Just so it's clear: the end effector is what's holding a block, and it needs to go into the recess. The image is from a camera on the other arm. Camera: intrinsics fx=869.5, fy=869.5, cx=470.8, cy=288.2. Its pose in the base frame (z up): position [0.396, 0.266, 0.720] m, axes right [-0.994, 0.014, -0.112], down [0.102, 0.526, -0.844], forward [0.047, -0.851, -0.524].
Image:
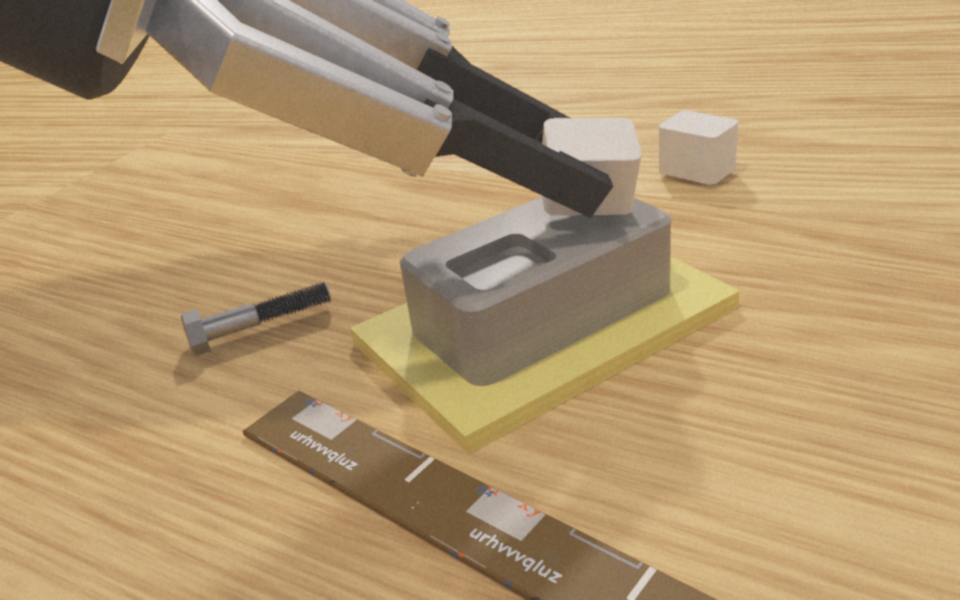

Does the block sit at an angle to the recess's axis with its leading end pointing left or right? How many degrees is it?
left, 7°
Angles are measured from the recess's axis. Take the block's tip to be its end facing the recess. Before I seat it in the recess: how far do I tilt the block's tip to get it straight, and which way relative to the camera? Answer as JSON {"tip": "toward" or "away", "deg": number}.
{"tip": "toward", "deg": 14}
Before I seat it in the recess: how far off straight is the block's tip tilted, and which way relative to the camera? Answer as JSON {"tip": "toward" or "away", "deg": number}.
{"tip": "away", "deg": 14}
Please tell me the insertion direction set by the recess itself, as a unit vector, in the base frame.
[0.00, 0.00, -1.00]
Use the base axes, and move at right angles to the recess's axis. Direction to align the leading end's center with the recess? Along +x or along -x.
+x
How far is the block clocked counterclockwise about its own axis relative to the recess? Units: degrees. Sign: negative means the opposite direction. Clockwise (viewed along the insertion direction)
-33
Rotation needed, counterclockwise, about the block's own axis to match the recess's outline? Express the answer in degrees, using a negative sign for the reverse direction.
33
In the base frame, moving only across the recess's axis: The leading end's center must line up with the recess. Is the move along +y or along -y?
+y
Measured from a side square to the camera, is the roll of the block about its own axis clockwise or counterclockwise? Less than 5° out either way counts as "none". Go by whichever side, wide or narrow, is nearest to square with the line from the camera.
counterclockwise
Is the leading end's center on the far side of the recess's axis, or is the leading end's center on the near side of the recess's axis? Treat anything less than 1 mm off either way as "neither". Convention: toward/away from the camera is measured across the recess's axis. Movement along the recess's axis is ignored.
far side
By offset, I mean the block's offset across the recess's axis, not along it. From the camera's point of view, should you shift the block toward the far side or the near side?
The near side
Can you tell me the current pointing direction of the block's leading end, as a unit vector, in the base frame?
[0.11, -0.24, -0.96]
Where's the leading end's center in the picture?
(585, 193)
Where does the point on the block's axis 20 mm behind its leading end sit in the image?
(591, 138)
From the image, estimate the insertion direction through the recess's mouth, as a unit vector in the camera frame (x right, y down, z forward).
[0.11, 0.84, 0.52]
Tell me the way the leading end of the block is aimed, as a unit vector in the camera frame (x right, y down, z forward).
[-0.01, 0.70, 0.71]
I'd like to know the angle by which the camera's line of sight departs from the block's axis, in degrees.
51°
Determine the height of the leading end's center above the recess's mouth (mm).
6 mm
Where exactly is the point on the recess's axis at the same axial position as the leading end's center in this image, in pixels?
(498, 240)
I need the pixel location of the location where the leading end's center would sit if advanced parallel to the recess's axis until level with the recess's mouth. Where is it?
(585, 212)
